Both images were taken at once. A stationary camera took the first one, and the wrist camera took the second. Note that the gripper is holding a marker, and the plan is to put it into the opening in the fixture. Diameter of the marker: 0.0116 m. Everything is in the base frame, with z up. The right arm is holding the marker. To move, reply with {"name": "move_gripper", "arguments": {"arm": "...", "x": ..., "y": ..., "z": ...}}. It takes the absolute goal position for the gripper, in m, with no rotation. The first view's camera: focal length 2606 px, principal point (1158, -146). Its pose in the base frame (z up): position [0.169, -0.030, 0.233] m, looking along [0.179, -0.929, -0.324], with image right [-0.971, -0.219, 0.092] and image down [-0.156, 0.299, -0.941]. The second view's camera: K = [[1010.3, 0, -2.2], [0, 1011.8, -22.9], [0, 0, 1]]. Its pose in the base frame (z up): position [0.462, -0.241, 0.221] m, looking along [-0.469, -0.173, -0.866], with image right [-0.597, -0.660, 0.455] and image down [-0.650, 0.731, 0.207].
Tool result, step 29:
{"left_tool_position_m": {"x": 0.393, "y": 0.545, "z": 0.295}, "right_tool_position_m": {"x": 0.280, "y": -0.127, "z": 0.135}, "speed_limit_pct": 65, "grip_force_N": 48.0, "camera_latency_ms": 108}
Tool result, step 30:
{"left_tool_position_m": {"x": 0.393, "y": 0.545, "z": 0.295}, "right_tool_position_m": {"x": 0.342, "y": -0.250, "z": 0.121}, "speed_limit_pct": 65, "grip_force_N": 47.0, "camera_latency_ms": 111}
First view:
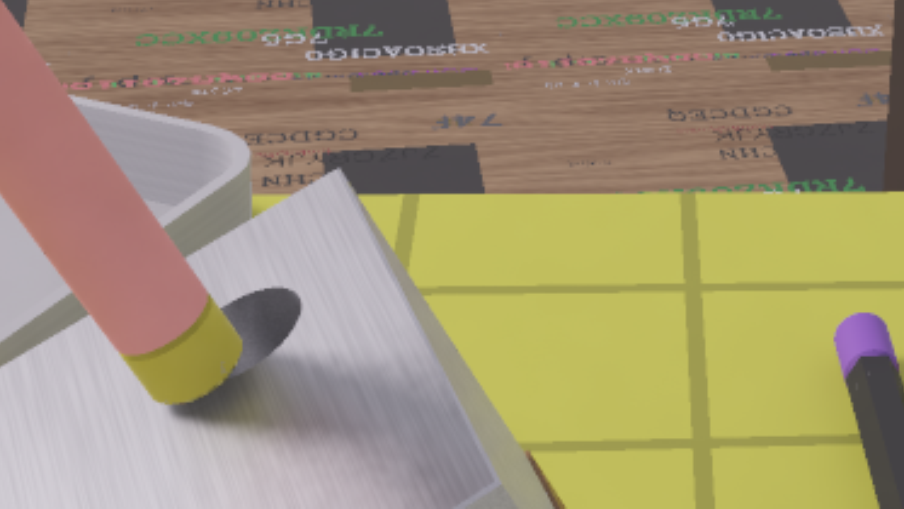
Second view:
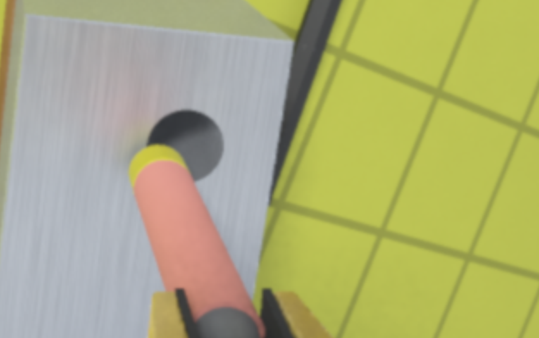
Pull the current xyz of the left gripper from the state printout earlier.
{"x": 0.393, "y": 0.545, "z": 0.295}
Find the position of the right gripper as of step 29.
{"x": 0.280, "y": -0.127, "z": 0.135}
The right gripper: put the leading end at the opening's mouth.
{"name": "move_gripper", "arguments": {"arm": "right", "x": 0.341, "y": -0.257, "z": 0.122}}
